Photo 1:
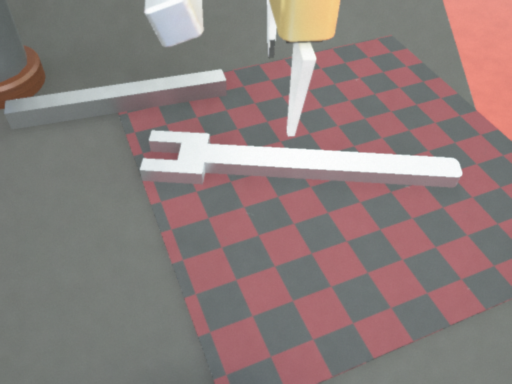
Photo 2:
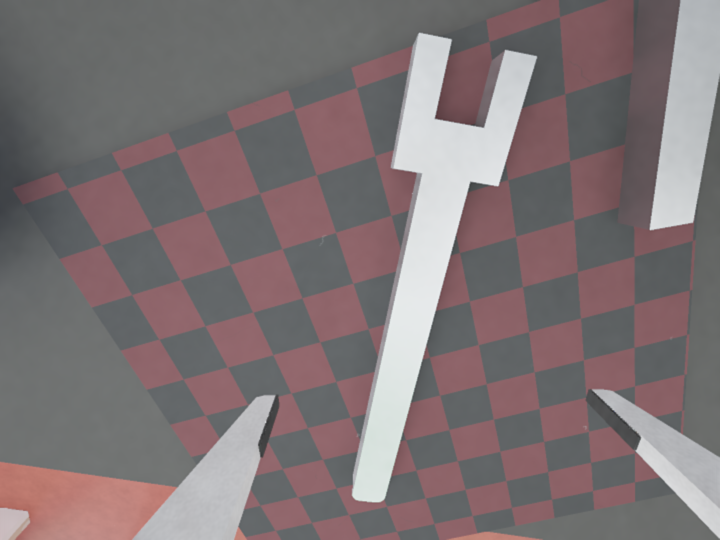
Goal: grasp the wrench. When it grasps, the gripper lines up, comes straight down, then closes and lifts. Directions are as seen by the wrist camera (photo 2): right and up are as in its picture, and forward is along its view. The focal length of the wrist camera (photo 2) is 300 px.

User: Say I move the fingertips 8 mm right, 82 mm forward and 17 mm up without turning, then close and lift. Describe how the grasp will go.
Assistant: It's held firmly, and lifts cleanly.

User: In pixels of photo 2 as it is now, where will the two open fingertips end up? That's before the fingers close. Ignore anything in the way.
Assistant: [333, 304] and [488, 302]

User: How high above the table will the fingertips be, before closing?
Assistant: 5 mm
